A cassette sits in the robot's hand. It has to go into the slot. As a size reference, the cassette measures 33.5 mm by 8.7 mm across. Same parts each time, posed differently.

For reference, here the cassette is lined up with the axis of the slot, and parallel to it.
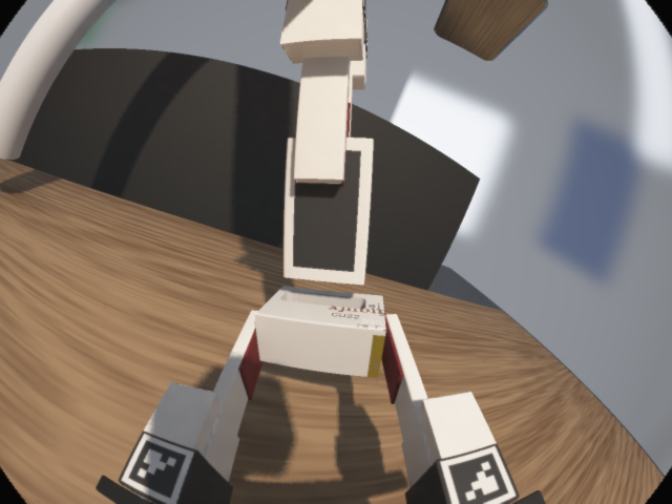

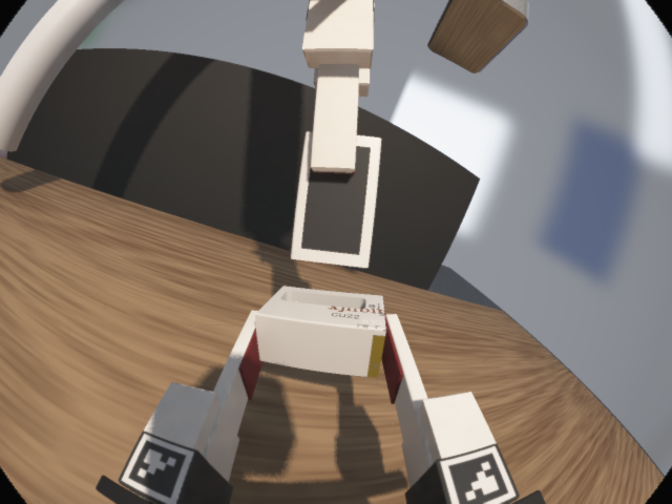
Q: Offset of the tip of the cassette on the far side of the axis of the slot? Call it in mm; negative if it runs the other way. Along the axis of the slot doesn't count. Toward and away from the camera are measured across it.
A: +6.5
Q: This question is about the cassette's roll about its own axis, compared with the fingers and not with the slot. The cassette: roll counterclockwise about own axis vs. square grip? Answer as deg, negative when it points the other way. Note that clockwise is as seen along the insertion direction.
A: 0
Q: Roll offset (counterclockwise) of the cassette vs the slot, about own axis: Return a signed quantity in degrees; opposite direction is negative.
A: +4
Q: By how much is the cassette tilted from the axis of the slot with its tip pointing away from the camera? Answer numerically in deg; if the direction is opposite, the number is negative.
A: -7
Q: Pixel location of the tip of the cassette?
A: (329, 262)
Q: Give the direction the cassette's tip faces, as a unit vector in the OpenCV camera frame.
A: [-0.11, 0.99, 0.09]

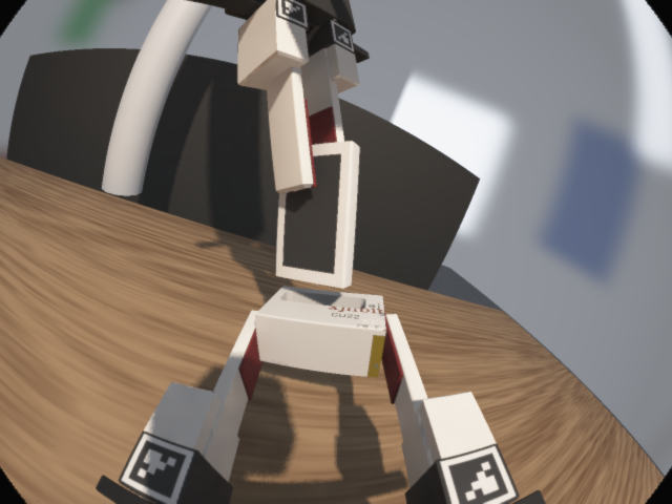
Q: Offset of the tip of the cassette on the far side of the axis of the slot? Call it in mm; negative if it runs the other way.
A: +1.4
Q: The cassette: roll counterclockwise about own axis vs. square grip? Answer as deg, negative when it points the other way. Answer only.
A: +15
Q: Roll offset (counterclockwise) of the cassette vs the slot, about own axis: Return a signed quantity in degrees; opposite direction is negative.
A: -18
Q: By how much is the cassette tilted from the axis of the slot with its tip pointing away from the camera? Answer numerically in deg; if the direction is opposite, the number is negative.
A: -6
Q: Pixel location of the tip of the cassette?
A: (311, 280)
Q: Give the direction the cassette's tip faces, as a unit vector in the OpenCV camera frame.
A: [-0.06, 0.99, 0.11]

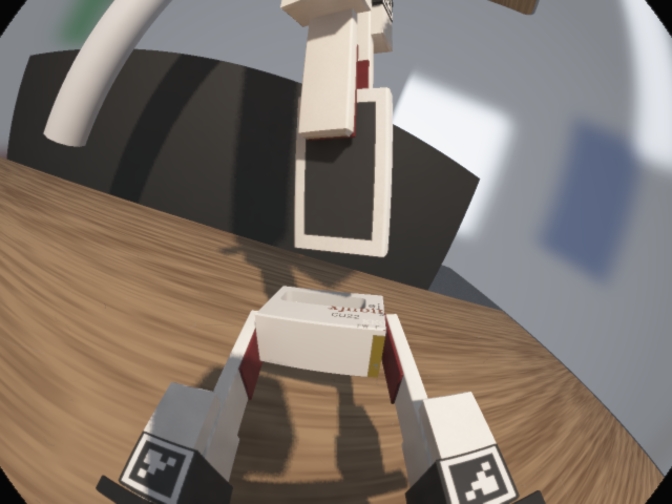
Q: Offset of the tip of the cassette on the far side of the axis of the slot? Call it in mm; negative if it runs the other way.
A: -11.2
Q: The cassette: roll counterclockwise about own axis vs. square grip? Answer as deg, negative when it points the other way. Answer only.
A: +5
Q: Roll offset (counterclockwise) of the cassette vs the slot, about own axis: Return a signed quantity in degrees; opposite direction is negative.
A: -12
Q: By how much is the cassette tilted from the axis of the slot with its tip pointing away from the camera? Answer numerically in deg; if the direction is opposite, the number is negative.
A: 0
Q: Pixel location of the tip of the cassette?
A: (340, 249)
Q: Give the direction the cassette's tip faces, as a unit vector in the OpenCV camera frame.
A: [-0.03, 0.97, 0.22]

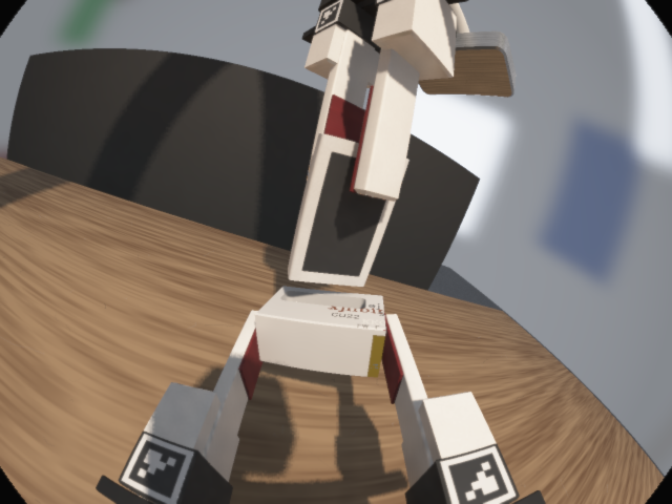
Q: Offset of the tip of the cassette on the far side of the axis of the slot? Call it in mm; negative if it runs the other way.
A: +2.7
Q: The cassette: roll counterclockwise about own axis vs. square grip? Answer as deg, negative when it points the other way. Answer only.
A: -26
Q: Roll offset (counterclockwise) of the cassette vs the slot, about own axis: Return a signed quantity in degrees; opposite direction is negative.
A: +23
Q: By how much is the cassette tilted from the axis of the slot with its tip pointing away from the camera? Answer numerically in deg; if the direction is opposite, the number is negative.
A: +14
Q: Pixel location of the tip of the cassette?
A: (326, 278)
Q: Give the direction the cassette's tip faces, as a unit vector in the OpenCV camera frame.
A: [-0.26, 0.87, 0.43]

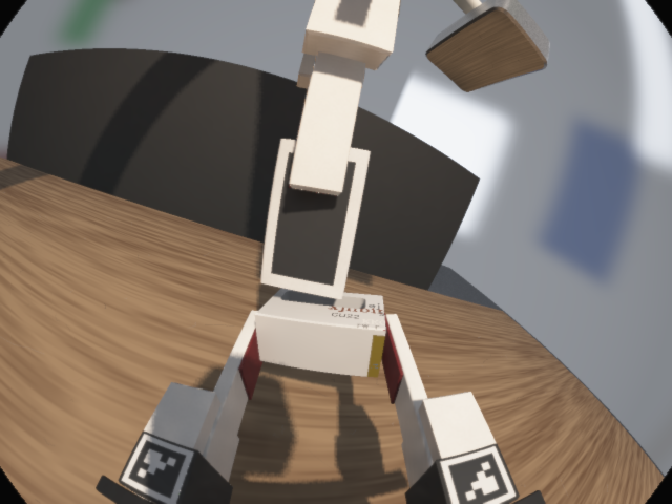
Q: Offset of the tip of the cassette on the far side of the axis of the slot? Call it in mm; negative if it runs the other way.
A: -4.0
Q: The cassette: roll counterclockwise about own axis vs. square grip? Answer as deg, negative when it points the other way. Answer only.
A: -16
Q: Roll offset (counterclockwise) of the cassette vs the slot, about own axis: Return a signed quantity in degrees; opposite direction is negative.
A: +4
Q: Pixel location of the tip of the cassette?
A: (302, 287)
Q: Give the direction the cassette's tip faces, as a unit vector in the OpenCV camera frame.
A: [-0.18, 0.96, 0.21]

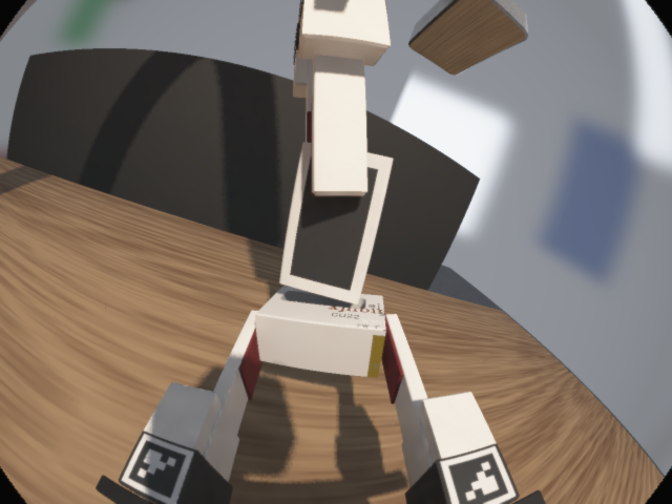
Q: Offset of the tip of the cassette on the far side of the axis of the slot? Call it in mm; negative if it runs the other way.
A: -2.3
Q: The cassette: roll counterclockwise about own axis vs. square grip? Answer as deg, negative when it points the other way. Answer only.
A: -21
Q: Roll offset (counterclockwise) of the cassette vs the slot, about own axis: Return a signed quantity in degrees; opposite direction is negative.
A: -2
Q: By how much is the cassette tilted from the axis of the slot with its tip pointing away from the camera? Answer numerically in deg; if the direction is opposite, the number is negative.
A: +4
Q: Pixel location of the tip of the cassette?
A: (319, 289)
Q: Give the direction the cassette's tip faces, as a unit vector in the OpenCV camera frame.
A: [-0.20, 0.94, 0.27]
